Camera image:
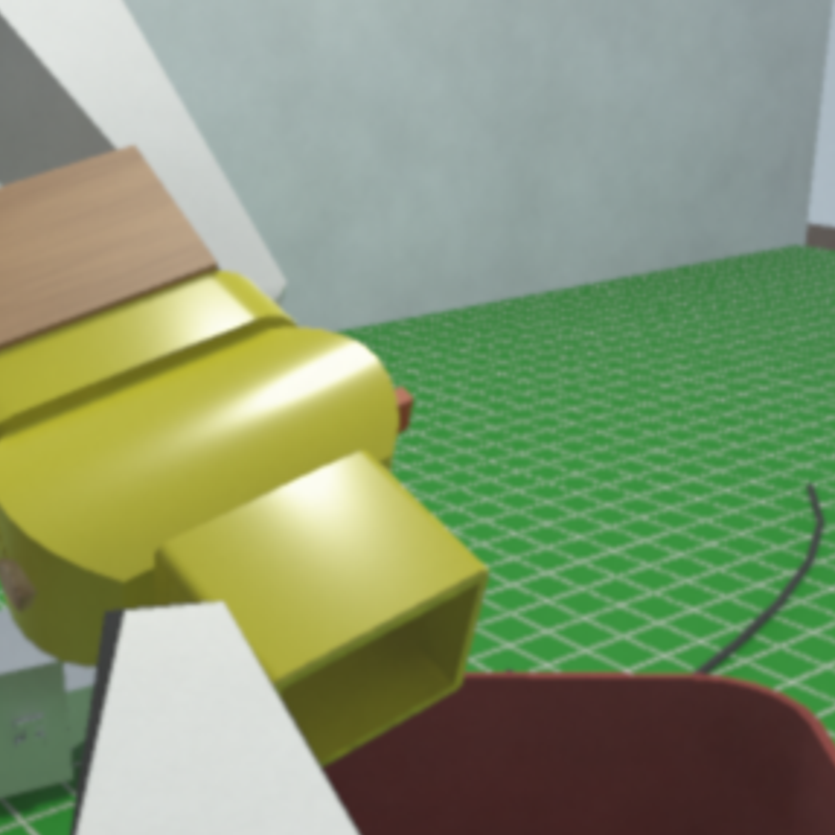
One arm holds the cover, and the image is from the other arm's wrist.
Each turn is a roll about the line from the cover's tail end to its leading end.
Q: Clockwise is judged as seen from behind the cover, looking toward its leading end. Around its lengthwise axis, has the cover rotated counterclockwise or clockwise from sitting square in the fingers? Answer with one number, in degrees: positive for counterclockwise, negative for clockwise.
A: -13
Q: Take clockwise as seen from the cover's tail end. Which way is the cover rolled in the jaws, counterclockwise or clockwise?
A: clockwise
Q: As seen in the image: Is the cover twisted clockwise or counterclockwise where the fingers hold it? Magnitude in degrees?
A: counterclockwise, 13 deg
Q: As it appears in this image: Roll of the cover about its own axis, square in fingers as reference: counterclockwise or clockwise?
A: counterclockwise
